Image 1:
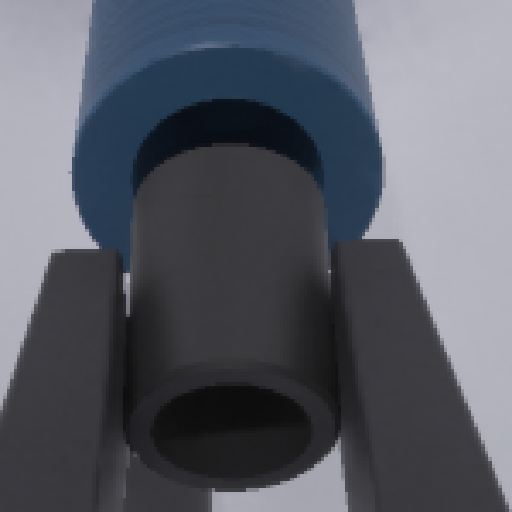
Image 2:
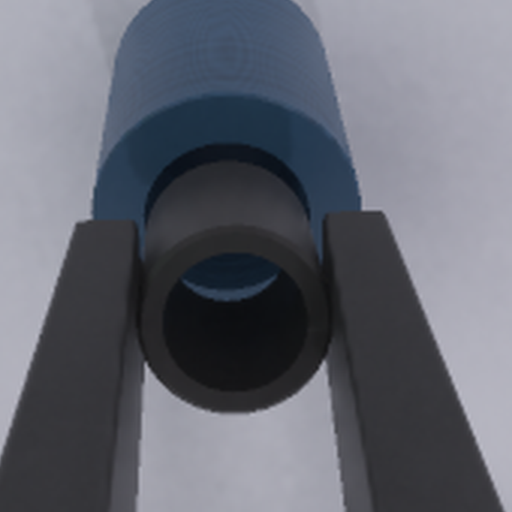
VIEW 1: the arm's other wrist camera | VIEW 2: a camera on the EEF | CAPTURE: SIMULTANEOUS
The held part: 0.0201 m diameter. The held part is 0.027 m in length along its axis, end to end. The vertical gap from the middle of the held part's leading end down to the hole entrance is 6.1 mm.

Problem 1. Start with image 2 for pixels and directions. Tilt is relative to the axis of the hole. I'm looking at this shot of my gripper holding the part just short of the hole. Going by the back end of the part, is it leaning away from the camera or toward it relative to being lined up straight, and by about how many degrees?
Toward the camera, 12°

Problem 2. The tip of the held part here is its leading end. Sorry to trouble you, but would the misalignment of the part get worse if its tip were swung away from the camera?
Yes

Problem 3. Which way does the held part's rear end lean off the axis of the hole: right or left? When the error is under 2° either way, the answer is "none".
none
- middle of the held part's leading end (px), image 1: (228, 213)
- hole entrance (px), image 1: (227, 180)
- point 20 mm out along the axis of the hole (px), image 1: (231, 297)
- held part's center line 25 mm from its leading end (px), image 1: (231, 412)
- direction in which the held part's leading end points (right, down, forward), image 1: [0.00, -0.66, 0.75]
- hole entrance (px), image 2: (226, 218)
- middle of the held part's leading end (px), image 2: (227, 242)
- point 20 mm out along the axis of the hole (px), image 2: (230, 303)
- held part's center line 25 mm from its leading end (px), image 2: (234, 315)
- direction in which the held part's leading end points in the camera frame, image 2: [-0.03, -0.15, 0.99]
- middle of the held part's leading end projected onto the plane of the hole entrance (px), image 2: (226, 218)
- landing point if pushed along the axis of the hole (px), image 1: (228, 180)
